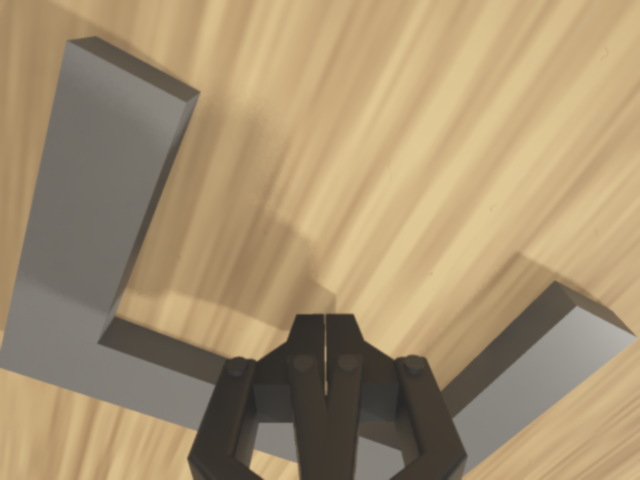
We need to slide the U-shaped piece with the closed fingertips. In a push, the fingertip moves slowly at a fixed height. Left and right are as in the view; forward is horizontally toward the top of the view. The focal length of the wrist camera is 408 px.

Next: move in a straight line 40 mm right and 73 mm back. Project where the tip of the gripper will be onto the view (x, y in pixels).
(431, 479)

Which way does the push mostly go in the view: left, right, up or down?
down

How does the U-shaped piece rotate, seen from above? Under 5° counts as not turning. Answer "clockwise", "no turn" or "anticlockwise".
clockwise
